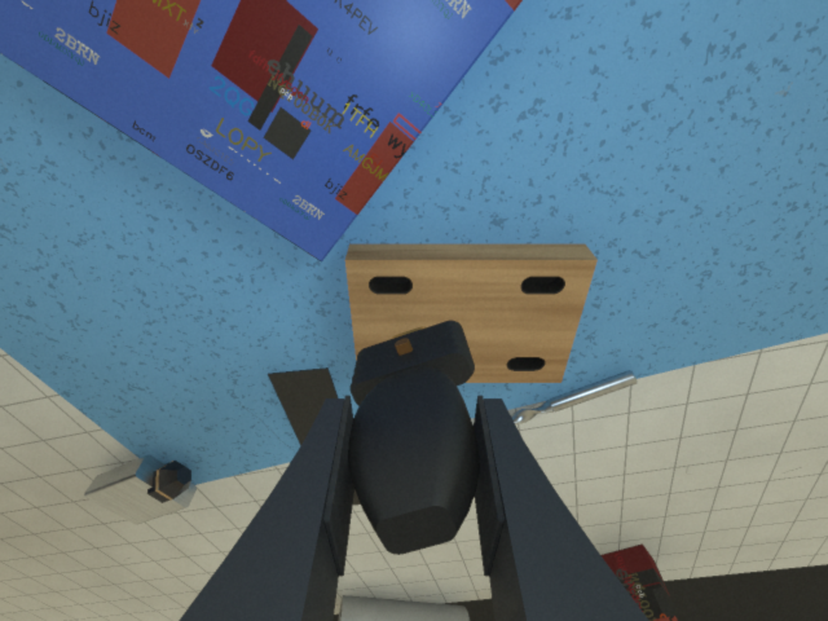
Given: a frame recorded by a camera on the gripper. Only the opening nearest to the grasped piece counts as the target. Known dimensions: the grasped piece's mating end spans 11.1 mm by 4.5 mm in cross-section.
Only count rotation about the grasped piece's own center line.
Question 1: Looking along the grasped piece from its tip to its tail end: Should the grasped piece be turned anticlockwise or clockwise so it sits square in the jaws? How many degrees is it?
19° anticlockwise
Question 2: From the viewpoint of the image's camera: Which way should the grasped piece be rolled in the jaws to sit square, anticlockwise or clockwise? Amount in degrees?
19° clockwise
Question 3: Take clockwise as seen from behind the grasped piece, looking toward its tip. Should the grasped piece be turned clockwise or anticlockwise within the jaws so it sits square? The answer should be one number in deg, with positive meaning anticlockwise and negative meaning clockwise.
-19
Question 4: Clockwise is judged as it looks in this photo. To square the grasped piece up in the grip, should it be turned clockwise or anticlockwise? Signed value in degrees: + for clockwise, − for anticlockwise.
19
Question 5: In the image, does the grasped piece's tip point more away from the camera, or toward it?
Away
